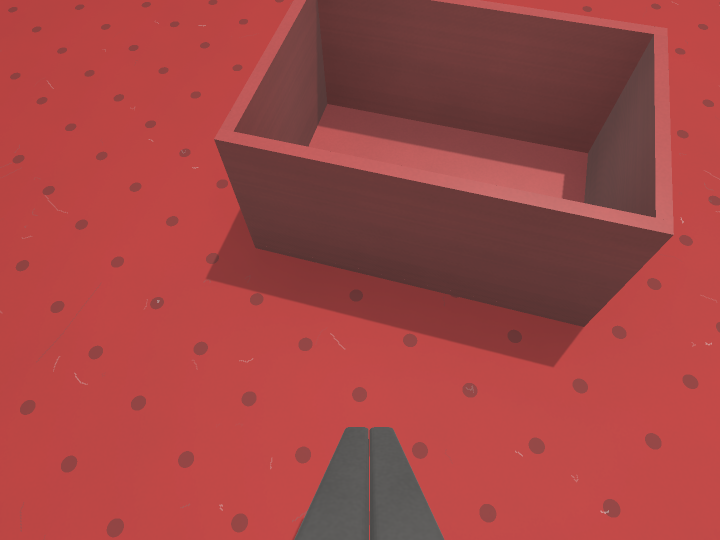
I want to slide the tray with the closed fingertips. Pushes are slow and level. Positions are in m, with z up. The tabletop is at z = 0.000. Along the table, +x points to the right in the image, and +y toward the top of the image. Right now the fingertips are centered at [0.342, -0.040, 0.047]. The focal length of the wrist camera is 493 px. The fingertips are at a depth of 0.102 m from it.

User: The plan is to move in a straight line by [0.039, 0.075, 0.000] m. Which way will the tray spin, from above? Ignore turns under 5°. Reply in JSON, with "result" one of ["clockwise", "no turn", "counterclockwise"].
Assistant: {"result": "counterclockwise"}

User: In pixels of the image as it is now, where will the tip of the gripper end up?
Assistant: [505, 164]

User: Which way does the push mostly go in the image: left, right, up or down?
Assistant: up
